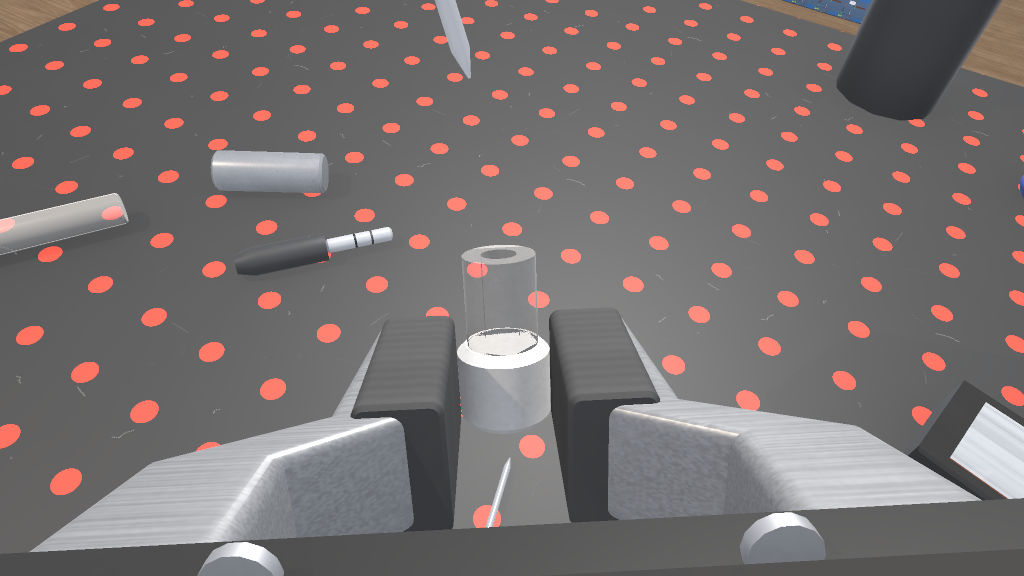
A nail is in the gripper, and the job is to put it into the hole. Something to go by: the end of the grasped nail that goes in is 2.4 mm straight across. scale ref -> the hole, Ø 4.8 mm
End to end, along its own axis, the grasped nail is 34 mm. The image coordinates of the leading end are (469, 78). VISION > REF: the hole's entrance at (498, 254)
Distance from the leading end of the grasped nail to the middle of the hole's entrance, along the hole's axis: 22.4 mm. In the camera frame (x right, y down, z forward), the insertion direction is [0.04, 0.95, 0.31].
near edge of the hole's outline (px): (499, 258)
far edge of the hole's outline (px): (498, 249)
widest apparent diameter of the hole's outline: 36 px
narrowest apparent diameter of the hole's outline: 9 px
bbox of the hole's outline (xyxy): [480, 249, 516, 259]
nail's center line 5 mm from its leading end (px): (457, 38)
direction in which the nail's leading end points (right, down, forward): [0.30, 0.93, 0.22]
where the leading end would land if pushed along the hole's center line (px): (479, 249)
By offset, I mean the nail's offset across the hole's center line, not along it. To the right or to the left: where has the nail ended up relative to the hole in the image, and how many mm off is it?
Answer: To the left, 2.5 mm
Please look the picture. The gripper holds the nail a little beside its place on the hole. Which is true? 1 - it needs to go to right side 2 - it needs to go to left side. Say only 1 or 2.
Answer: 1
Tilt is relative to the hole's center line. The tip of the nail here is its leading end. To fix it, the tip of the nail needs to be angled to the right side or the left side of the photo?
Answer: It needs to be angled to the left side.
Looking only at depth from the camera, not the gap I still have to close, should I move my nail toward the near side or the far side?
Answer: Toward the near side.
